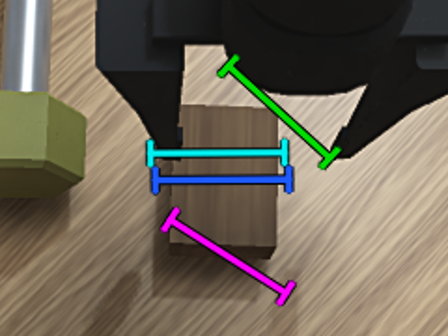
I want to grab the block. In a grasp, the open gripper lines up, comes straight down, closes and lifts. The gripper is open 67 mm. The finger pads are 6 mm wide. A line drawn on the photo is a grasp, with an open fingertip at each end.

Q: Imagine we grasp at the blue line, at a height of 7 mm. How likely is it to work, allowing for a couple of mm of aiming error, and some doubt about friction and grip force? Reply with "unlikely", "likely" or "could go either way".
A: likely
